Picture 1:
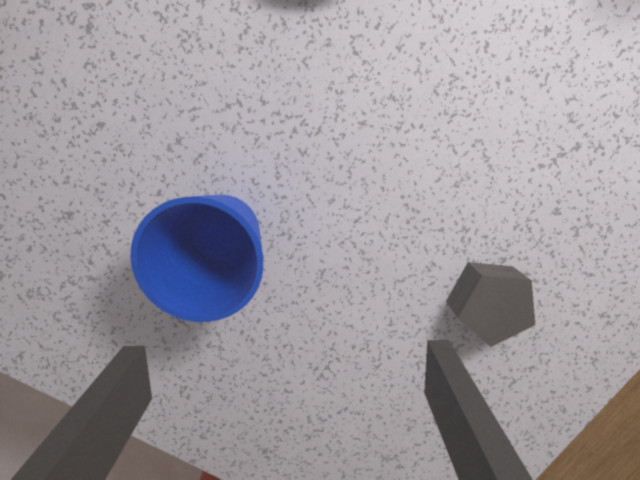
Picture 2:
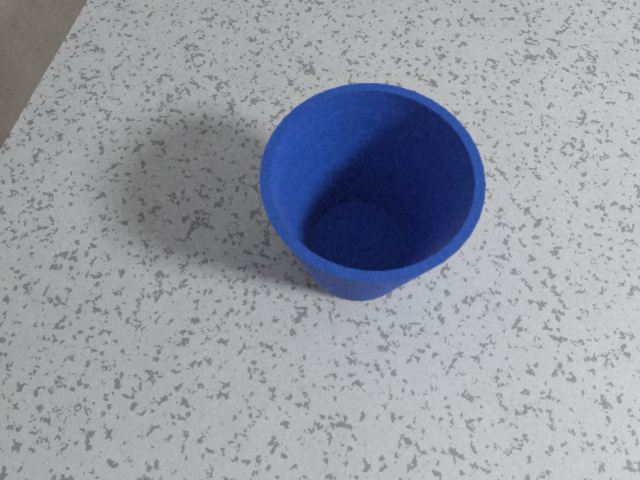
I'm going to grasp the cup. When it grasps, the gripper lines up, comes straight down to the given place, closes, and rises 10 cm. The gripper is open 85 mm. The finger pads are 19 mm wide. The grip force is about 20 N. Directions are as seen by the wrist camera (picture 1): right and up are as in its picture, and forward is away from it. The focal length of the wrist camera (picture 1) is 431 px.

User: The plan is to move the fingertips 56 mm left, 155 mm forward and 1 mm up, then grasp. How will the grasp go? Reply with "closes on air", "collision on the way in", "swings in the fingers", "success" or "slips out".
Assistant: slips out
